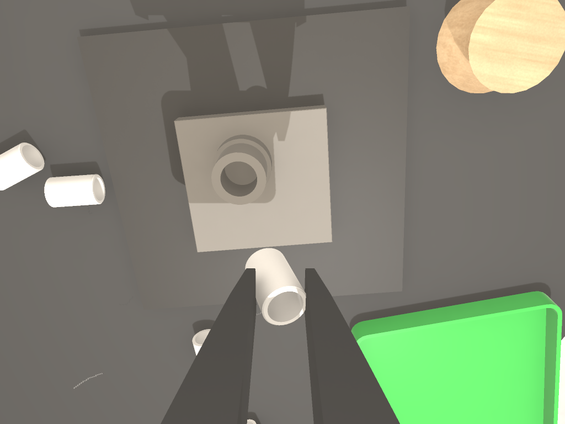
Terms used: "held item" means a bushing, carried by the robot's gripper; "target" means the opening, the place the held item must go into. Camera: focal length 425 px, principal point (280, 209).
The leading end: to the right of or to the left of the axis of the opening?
right
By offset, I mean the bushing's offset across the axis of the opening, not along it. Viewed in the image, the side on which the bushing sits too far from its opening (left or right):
Right
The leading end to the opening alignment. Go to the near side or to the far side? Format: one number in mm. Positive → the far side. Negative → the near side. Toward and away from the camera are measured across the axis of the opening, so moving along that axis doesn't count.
-19.5
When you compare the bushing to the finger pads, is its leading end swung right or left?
left
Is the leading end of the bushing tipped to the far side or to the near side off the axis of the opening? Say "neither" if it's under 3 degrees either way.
neither
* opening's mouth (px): (238, 179)
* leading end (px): (265, 266)
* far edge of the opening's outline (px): (236, 196)
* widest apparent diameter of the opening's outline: 37 px
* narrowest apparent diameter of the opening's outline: 35 px
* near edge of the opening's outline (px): (241, 161)
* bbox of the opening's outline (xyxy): [220, 161, 257, 196]
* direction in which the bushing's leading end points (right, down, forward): [-0.30, -0.43, 0.85]
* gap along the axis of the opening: 36.5 mm
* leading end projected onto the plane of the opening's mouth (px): (268, 225)
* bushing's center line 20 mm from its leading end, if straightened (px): (263, 296)
